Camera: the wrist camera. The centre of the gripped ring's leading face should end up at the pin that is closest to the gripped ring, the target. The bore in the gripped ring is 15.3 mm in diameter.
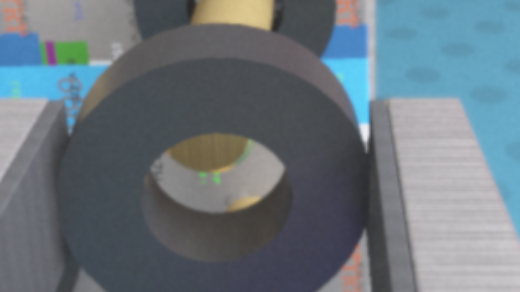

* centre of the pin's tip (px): (206,134)
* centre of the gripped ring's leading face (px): (218,153)
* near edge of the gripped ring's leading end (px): (246,23)
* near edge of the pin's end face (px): (214,97)
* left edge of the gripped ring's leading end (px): (72,132)
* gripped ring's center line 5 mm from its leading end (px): (217,179)
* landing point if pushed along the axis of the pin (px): (222,132)
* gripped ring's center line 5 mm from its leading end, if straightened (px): (213,179)
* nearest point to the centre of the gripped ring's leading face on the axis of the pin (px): (201,155)

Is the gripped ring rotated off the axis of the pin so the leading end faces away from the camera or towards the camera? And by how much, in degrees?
away, 1.2°

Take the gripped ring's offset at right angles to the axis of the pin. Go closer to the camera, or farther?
Farther.

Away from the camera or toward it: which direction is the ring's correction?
Away from the camera.
